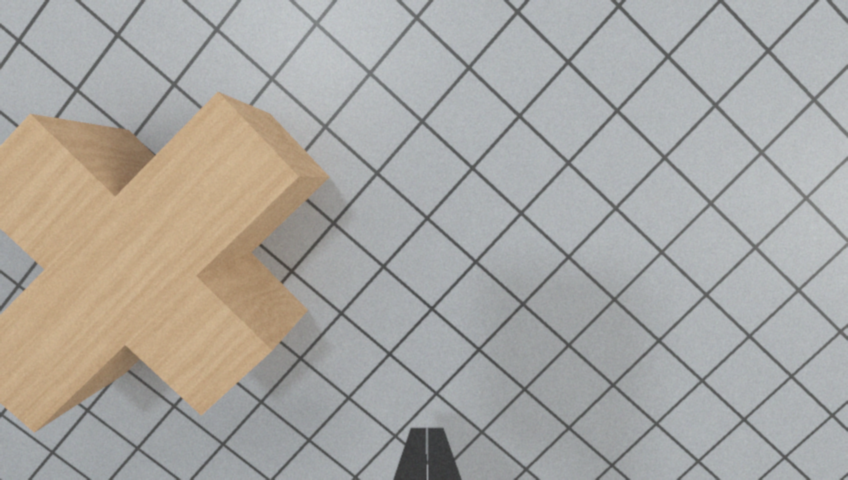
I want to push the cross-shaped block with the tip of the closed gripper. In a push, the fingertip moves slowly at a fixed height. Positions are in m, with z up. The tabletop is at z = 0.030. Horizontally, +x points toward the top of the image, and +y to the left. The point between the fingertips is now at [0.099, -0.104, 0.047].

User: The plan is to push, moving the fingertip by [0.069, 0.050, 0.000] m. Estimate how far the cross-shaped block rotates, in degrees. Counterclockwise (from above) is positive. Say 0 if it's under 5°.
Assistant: 43
